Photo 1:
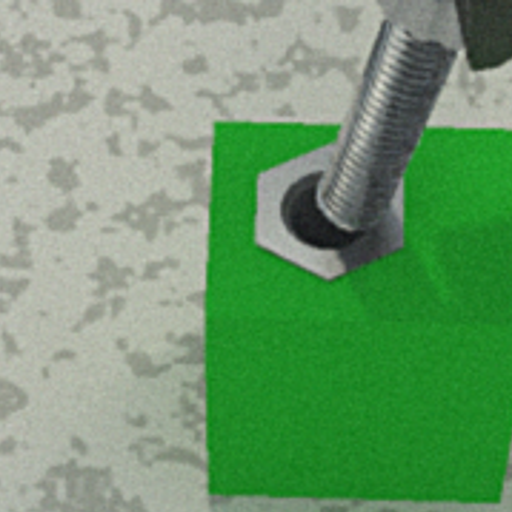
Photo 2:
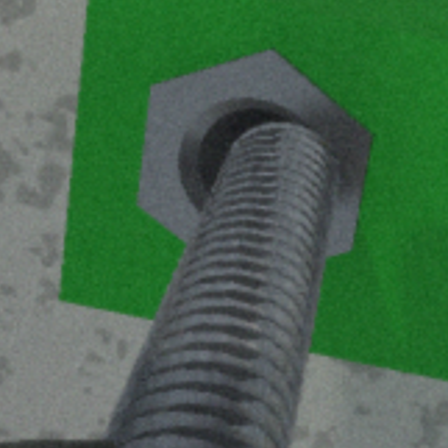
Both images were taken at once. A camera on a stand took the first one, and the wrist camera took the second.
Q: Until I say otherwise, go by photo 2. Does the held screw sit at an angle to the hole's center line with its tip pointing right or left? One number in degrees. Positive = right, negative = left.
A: -8

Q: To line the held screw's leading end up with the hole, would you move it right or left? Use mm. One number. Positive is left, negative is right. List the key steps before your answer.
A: Tip at (283, 170), hole at (253, 170)
Gap along the axis ≈ 1.7 mm
Pushed straight in, it lands at (287, 167)
Its miss has a component of 34.1 px right
Scale that way ≈ 7.01 px/mm
Offset = 34.1 / 7.01 = 4.9 mm
Answer: 4.9

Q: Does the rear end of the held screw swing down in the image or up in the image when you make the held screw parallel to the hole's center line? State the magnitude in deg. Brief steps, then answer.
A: Tip at (283, 170)
50 mm back along its center line: (213, 400)
If it were straight, that would be at (120, 331)
The difference has a component of 76.2 px down in the image
At about 9.7 px/mm, that's 76.2 / 9.7 = 7.9 mm
Its rear end leans asin(7.9 / 50) = 9° that way, so its tip points up in the image
Answer: 9° up

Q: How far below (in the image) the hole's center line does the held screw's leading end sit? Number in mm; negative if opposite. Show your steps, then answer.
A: Tip at (283, 170), hole at (253, 170)
Gap along the axis ≈ 1.7 mm
Pushed straight in, it lands at (287, 167)
Its miss has a component of 3.2 px up in the image
Scale that way ≈ 6.7 px/mm
Offset = 3.2 / 6.7 = 0.5 mm
Answer: -0.5
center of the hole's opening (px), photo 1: (330, 210)
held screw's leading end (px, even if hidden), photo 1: (352, 199)
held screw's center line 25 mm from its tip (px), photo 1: (378, 137)
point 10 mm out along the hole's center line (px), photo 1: (331, 180)
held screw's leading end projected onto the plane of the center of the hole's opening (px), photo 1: (351, 204)
